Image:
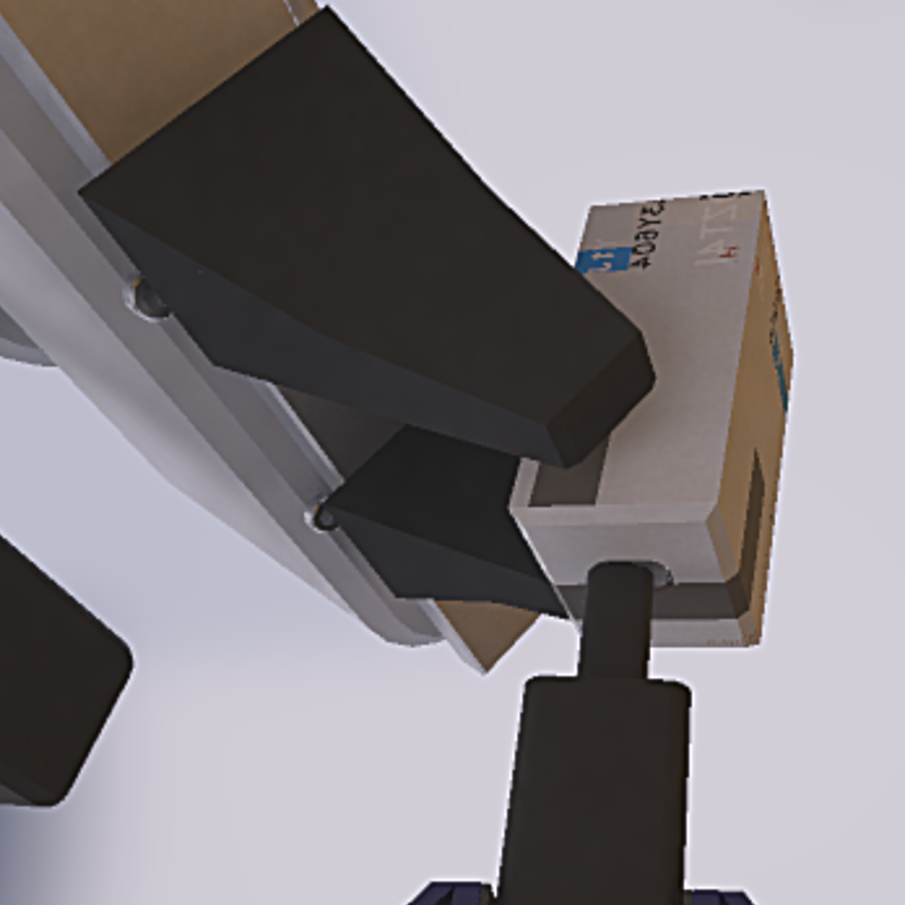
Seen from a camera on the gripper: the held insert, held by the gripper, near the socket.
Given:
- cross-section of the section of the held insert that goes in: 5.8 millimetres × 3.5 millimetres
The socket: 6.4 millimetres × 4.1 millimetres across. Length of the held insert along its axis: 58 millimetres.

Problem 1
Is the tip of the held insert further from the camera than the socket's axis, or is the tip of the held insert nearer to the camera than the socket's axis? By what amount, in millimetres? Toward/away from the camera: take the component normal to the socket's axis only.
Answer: Nearer, 0.3 mm

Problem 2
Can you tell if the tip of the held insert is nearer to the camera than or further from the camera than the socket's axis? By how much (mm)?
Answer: Nearer, 0.3 mm

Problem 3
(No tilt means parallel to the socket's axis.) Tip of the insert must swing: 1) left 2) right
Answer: 2

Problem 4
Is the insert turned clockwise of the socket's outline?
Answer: Yes.

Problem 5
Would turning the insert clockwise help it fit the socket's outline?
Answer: No.

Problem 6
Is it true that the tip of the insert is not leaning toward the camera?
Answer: Yes

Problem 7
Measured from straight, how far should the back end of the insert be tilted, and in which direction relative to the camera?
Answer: 4°, away from the camera

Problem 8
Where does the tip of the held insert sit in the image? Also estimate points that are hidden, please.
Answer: (621,575)

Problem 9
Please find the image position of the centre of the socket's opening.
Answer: (633,576)

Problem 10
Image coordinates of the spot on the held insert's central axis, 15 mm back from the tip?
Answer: (608,726)

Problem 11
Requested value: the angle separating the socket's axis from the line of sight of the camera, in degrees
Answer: 56°

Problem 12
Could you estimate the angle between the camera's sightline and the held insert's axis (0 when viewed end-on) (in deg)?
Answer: 53°

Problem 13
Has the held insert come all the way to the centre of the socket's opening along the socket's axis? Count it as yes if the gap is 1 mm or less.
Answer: Yes

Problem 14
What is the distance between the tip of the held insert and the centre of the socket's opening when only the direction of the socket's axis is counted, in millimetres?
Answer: 0.4 mm

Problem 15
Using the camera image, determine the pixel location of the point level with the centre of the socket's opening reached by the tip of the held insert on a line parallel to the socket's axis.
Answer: (621,572)

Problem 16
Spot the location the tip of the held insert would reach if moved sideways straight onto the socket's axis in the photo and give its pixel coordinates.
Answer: (632,580)
